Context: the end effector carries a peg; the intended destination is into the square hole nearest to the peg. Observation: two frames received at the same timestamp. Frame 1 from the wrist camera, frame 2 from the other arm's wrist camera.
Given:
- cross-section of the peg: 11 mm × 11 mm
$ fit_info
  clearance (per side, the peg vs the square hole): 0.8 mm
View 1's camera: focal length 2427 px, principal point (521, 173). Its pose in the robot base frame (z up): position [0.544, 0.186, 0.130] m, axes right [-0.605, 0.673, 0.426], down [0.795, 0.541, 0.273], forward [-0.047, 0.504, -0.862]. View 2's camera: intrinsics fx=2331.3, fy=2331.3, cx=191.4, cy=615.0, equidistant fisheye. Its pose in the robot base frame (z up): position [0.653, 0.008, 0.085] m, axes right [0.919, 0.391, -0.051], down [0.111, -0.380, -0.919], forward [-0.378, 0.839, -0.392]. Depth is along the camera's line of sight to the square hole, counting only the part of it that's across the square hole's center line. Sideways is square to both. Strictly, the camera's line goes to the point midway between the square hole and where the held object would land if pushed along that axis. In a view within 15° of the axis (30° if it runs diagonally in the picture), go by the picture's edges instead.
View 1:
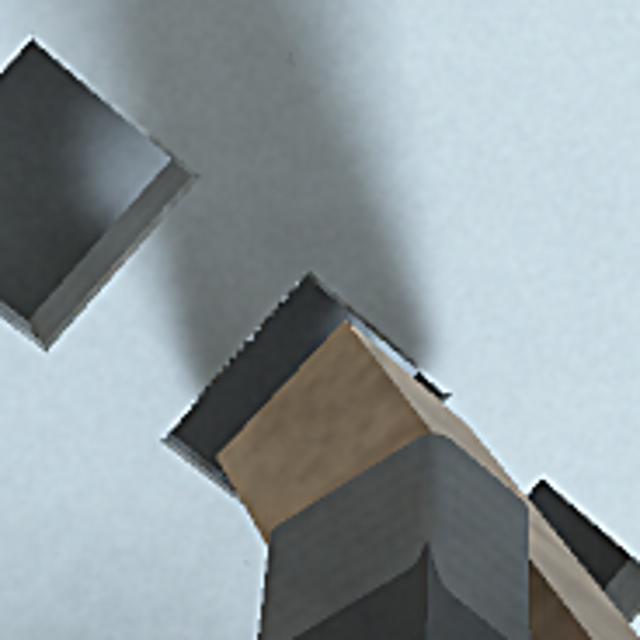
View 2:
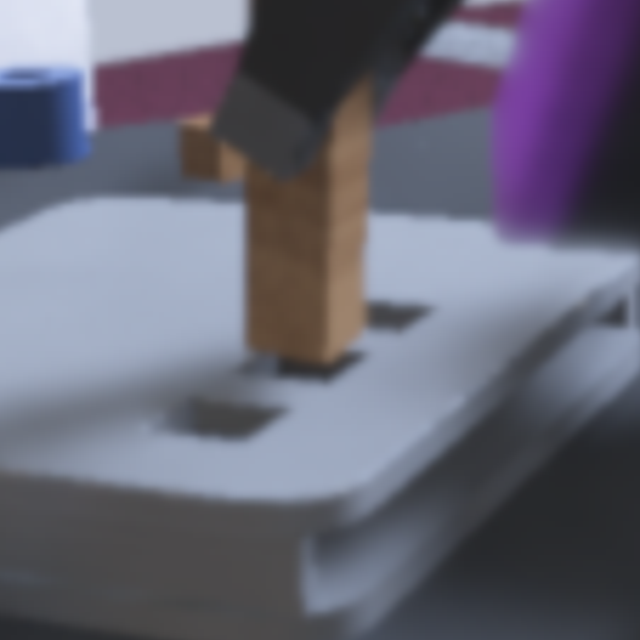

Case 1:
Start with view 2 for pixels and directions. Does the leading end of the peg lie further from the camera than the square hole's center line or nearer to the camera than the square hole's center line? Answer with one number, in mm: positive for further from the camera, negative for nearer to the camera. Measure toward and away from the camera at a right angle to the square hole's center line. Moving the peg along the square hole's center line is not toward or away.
1.7
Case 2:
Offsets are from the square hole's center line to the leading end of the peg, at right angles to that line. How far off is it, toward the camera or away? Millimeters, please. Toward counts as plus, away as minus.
-1.7 mm
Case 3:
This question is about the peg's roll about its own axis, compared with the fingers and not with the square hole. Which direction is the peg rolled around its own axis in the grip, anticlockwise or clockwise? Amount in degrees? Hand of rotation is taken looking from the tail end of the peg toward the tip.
0 deg
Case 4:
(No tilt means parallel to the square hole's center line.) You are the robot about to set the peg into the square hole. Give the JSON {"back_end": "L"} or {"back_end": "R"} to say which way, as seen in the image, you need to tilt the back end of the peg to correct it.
{"back_end": "L"}
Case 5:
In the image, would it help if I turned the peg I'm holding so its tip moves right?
Yes
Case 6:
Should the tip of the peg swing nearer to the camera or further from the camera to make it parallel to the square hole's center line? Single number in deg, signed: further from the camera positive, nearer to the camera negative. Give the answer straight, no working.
-4
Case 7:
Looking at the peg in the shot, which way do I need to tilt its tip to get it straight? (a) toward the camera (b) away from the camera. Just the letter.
a
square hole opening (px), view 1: (309, 416)
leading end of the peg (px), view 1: (344, 440)
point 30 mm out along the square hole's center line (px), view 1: (522, 634)
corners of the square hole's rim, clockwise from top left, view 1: (308, 276), (445, 394), (310, 551), (166, 439)
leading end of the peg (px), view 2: (303, 341)
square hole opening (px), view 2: (301, 363)
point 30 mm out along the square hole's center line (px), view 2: (291, 118)
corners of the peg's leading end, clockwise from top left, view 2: (242, 348), (281, 320), (363, 335), (326, 364)
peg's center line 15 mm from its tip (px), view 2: (306, 223)
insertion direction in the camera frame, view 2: [0.05, 0.92, 0.39]
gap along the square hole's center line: 2.2 mm
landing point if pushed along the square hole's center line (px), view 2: (304, 359)
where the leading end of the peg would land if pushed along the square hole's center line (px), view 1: (331, 427)
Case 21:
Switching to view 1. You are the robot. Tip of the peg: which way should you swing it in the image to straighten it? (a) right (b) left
b
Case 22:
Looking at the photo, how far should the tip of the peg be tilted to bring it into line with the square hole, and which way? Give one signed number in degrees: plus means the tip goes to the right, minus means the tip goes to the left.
-5°
